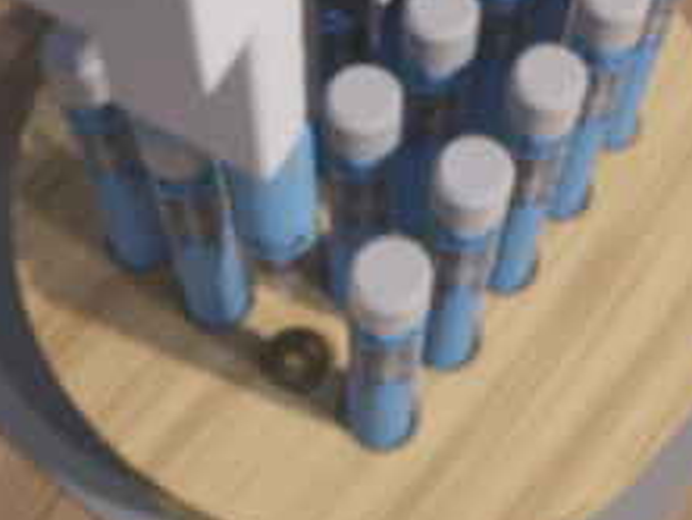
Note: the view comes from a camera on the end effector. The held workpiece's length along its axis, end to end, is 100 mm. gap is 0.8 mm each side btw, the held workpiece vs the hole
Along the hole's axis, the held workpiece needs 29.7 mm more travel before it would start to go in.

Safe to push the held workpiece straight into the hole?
Yes. It's lined up and straight, so push it straight in.

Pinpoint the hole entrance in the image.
(296, 353)

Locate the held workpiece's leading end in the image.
(287, 293)

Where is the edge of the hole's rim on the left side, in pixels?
(261, 357)

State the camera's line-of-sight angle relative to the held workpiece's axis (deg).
21

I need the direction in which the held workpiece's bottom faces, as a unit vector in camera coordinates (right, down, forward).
[0.02, 0.58, 0.81]

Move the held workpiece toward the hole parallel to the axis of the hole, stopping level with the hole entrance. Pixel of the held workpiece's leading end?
(295, 353)

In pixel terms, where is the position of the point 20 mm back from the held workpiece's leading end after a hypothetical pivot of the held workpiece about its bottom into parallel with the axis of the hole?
(281, 241)

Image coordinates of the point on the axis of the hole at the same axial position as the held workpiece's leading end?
(288, 292)
